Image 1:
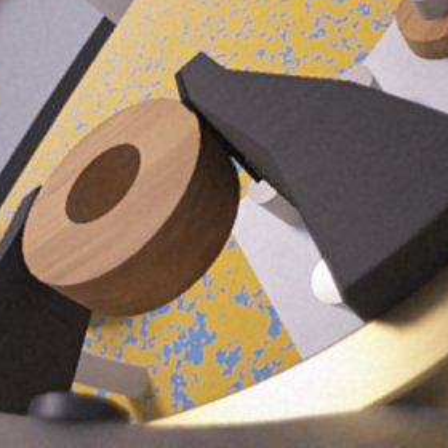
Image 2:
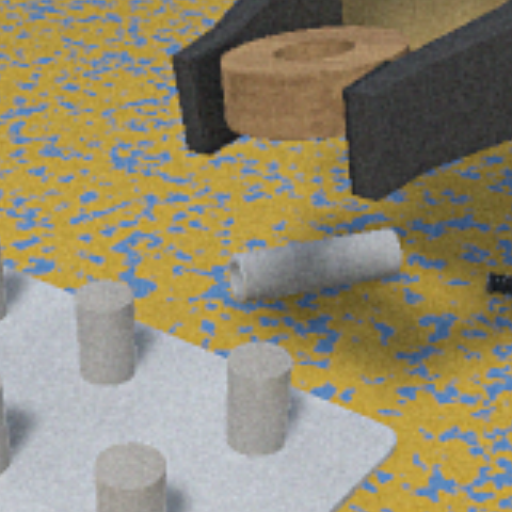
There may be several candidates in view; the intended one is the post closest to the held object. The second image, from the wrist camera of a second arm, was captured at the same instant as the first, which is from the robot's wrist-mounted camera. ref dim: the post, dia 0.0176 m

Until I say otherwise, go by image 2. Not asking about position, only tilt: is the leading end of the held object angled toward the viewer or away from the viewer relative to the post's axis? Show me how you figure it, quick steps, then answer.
If it were straight, the held object would be seen about 68° from end-on
It's seen about 74° from end-on
Its rear end leans 74 - 68 = 6° away from the viewer, so its leading end points toward the viewer
=> toward
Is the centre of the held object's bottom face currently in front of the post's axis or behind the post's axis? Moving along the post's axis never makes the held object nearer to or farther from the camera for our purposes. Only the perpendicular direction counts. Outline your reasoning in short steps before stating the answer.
Image 2: leading end at (317, 111), post at (259, 359)
Image 1: leading end at (147, 221), post at (336, 276)
Let g be the gap along the axis, d the offset away from image 2's camera, and s the offset to the right in image 2
s ≈ 10.3 mm
In image 2 it looks 57.0 mm out along the axis: 0.82 g + 0.57 d - 0.01 s = 57.0
In image 1 it looks 36.0 mm out along the axis: 0.49 g - 0.85 d - 0.2 s = 36.0
Solving: g = 71.9 mm, d = -3.3 mm
=> in front
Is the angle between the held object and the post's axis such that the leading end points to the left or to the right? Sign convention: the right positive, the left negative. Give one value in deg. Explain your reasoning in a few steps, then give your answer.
Leading end at (317, 111)
10 mm back along its center line: (314, 67)
If it were straight, that would be at (320, 68)
The difference has a component of 6.0 px to the left
At about 4.52 px/mm, that's 6.0 / 4.52 = 1.3 mm
Its rear end leans asin(1.3 / 10) = 7° that way, so its leading end points to the right
=> 7
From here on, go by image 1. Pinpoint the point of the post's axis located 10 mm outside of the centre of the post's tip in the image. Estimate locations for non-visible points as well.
(323, 268)
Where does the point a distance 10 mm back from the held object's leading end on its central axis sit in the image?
(114, 193)
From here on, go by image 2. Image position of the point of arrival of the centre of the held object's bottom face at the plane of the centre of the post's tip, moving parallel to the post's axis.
(297, 368)
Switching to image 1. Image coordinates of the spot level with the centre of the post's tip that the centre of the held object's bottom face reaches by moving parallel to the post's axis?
(315, 304)
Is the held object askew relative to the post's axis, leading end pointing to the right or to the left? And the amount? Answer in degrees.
left, 10°
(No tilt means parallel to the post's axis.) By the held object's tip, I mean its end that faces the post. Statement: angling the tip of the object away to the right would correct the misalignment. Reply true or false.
true
